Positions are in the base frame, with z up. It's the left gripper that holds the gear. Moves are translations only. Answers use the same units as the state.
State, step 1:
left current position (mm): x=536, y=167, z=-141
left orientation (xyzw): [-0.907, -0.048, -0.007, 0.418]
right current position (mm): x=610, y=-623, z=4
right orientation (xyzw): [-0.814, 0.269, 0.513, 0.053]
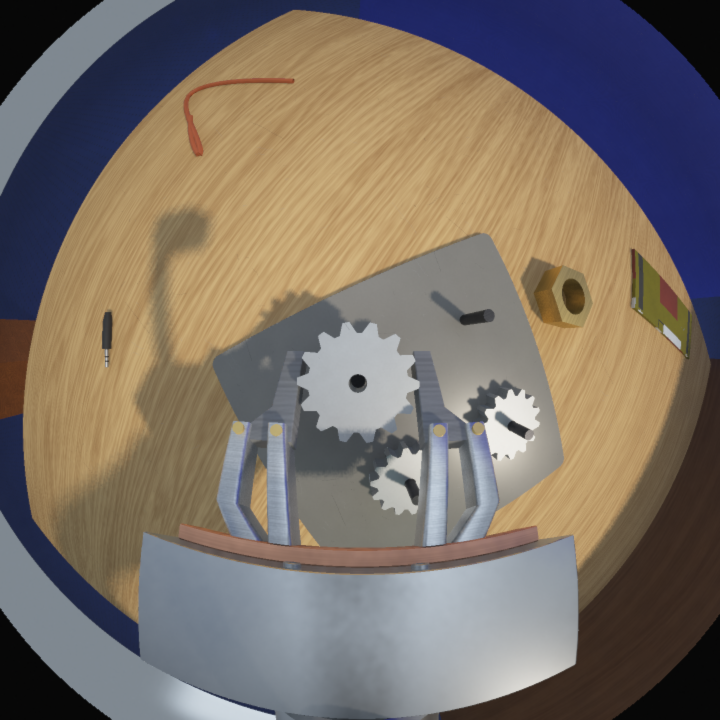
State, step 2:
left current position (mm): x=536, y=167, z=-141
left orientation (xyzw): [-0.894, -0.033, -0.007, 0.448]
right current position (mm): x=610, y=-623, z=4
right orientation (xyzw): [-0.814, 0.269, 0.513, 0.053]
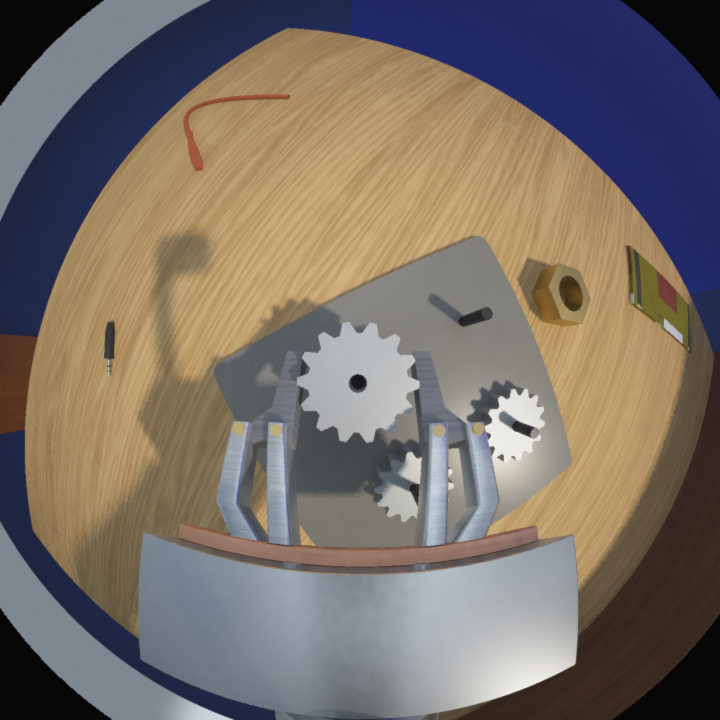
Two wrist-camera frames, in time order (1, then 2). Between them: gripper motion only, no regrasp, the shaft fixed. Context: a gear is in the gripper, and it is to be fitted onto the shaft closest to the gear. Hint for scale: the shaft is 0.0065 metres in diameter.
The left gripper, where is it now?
x=536, y=167, z=-141
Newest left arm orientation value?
[-0.894, -0.033, -0.007, 0.448]
